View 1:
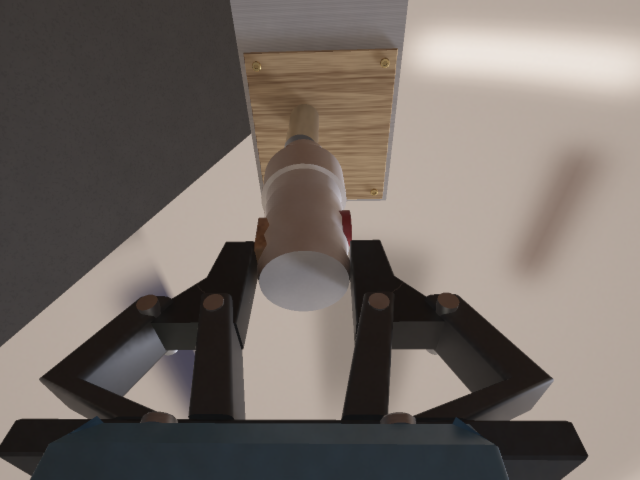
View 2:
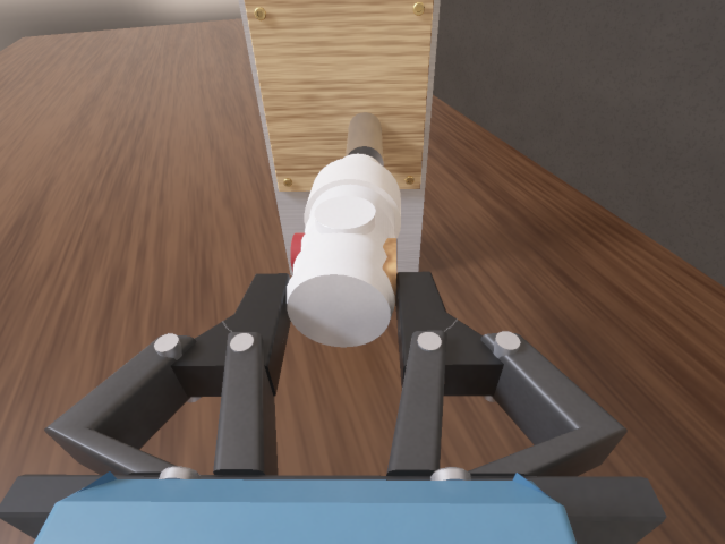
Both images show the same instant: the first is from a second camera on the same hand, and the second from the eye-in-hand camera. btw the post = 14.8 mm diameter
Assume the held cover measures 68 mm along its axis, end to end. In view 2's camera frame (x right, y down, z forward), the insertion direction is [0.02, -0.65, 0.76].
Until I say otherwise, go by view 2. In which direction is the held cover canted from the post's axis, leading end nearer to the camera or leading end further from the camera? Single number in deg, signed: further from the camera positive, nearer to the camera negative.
0
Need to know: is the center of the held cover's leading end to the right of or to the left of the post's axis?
Left
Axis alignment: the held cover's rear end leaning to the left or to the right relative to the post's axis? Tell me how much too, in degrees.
3 degrees left
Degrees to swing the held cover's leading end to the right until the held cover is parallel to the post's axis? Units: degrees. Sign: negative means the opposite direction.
-3
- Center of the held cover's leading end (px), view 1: [303, 160]
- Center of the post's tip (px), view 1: [301, 150]
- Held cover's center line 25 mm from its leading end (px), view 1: [303, 194]
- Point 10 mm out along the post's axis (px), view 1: [299, 161]
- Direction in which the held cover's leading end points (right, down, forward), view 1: [-0.04, -0.65, 0.76]
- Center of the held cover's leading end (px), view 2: [359, 178]
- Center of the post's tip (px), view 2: [364, 164]
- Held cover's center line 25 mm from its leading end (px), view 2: [353, 215]
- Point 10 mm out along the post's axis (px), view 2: [363, 177]
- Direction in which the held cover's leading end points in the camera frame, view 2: [0.07, -0.64, 0.77]
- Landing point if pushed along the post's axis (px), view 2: [359, 166]
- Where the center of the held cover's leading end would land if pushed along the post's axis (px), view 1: [304, 149]
